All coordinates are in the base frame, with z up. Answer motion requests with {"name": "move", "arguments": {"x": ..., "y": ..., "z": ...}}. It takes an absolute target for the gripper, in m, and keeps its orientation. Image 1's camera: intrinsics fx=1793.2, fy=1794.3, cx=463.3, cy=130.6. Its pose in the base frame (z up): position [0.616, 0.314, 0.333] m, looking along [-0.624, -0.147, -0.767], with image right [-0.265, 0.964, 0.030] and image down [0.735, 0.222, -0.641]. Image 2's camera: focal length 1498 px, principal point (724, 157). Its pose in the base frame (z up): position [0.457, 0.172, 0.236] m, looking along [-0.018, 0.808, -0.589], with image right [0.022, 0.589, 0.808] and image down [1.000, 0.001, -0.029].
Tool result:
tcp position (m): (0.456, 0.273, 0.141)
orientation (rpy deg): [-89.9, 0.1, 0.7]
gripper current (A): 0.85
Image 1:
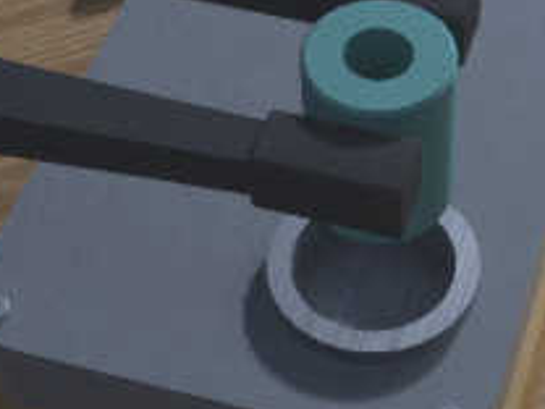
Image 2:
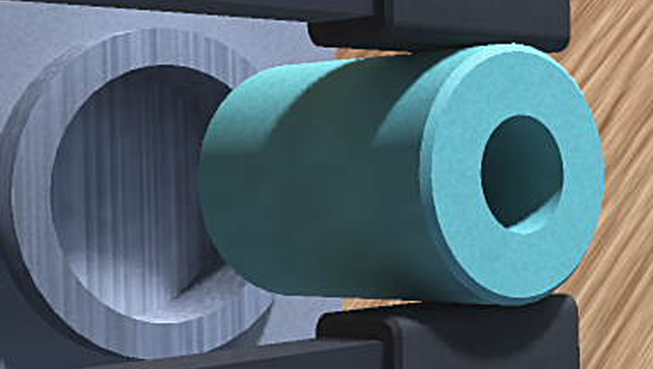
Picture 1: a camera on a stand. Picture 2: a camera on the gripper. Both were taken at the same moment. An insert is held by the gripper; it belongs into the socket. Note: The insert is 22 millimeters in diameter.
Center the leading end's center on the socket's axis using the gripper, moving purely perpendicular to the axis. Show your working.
Now at (0.456, 0.273, 0.141)
Move by (0.001, -0.001, 0.000)
x: 0.456 + 0.001 = 0.457
y: 0.273 - 0.001 = 0.272
z: 0.141 + 0.000 = 0.141
Final answer: {"name": "move", "arguments": {"x": 0.457, "y": 0.272, "z": 0.141}}

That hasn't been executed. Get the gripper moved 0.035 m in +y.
{"name": "move", "arguments": {"x": 0.456, "y": 0.308, "z": 0.141}}
